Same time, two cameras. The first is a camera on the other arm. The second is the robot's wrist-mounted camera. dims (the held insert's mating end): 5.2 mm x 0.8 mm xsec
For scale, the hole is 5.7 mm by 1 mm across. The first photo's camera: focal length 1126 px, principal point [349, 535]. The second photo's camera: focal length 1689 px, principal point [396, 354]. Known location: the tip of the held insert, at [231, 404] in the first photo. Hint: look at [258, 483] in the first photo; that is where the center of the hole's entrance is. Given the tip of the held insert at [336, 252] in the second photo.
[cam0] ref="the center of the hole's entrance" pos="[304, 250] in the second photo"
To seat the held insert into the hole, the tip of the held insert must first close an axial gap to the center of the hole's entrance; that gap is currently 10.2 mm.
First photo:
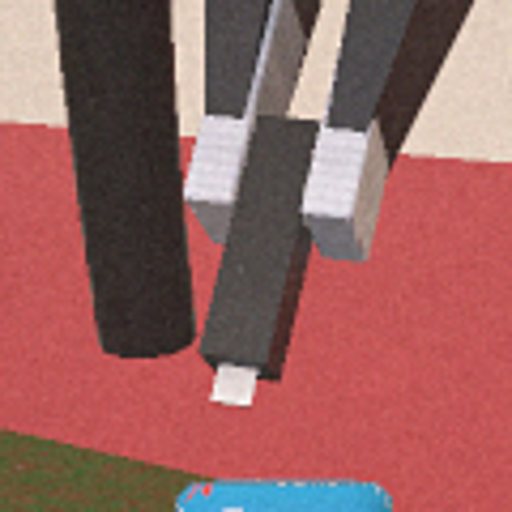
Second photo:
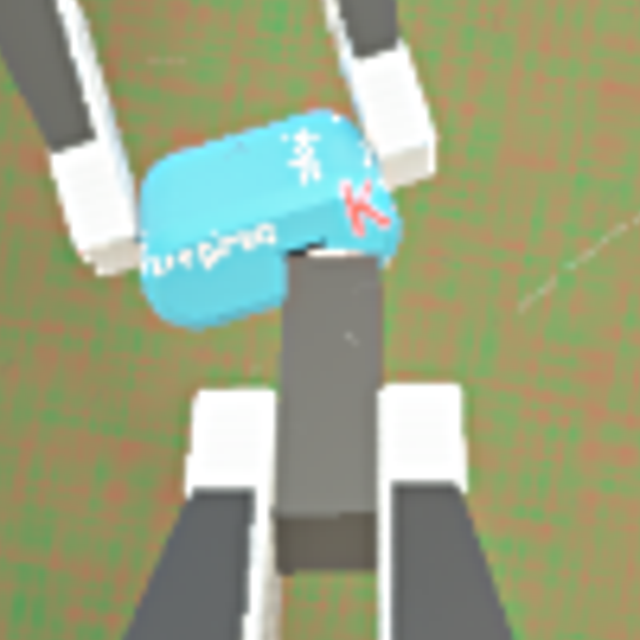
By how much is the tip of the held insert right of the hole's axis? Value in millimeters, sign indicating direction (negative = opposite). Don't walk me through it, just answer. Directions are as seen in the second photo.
+3.0

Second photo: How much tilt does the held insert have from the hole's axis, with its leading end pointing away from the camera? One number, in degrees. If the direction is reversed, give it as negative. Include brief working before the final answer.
Leading end at [336, 252]
30 mm back along its center line: [329, 479]
If it were straight, that would be at [376, 375]
The difference has a component of 96.6 px away from the camera
At about 10.89 px/mm, that's 96.6 / 10.89 = 8.9 mm
Its rear end leans asin(8.9 / 30) = 17° that way, so its leading end points towards the camera
So: -17

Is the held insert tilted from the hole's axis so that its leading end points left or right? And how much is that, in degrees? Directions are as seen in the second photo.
right, 12°

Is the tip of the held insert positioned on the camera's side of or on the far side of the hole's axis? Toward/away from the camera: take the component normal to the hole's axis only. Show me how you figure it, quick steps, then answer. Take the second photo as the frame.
The second photo: leading end at [336, 252], hole at [304, 250]
The first photo: leading end at [231, 404], hole at [258, 483]
Let g be the gap along the axis, d the offset away from the second photo's camera, and s the offset to the right in the second photo
s ≈ 3.0 mm
In the second photo it looks 1.0 mm out along the axis: 0.34 g + 0.94 d - 0.02 s = 1.0
In the first photo it looks 9.9 mm out along the axis: 1.0 g + 0.1 d + 0.01 s = 9.9
Solving: g = 10.1 mm, d = -2.5 mm
So: camera's side

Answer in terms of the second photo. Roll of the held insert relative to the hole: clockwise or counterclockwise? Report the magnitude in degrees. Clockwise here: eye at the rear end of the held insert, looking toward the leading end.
Hard to tell from this view: probably between 29° clockwise and 3° counterclockwise. A closer look or another angle would help.
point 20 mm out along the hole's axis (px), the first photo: [256, 324]
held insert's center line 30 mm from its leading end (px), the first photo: [284, 183]
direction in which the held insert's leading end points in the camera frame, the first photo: [-0.21, 0.96, -0.16]
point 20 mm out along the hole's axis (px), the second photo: [324, 322]
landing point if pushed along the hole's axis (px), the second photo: [325, 219]
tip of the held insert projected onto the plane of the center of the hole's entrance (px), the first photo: [232, 485]

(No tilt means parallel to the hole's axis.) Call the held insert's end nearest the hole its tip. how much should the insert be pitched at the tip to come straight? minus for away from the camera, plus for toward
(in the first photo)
-16°

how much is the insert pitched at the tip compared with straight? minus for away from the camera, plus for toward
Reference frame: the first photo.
+16°
